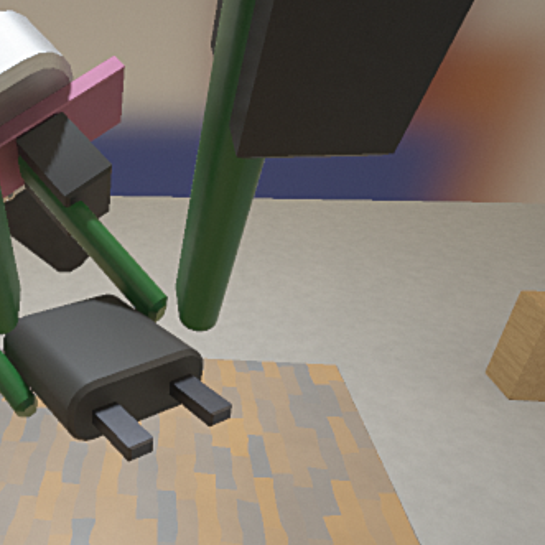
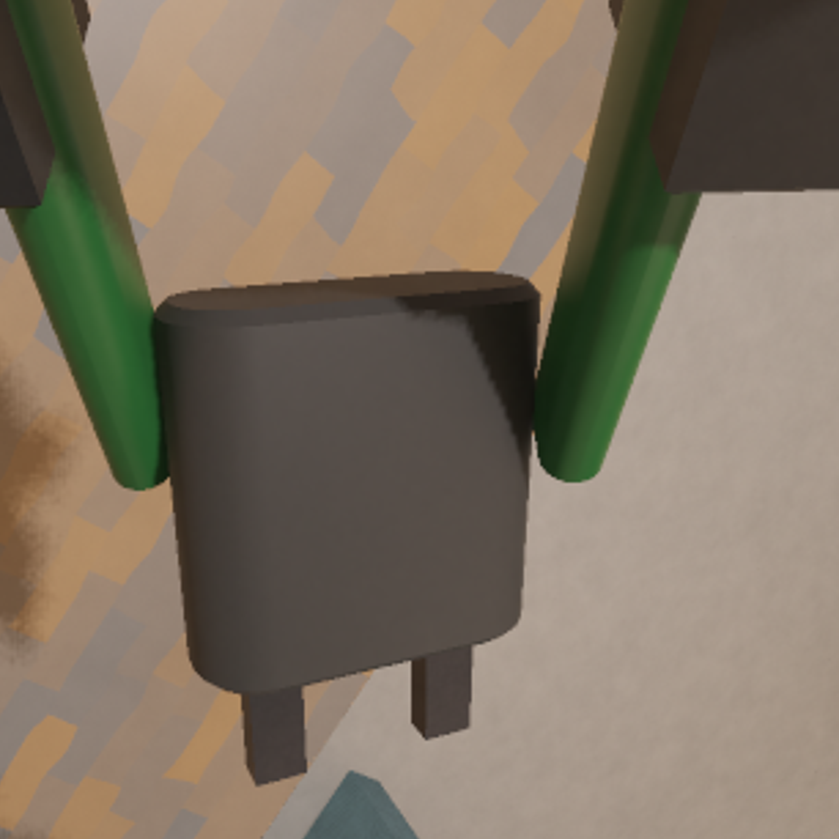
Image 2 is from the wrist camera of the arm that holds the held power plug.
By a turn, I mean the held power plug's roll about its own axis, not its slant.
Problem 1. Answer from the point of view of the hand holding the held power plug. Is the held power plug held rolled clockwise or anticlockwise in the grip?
anticlockwise
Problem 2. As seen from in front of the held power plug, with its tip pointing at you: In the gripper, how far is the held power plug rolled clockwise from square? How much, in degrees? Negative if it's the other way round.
23
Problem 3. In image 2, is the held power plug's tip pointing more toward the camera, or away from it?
away
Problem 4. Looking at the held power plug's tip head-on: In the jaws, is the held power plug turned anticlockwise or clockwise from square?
clockwise
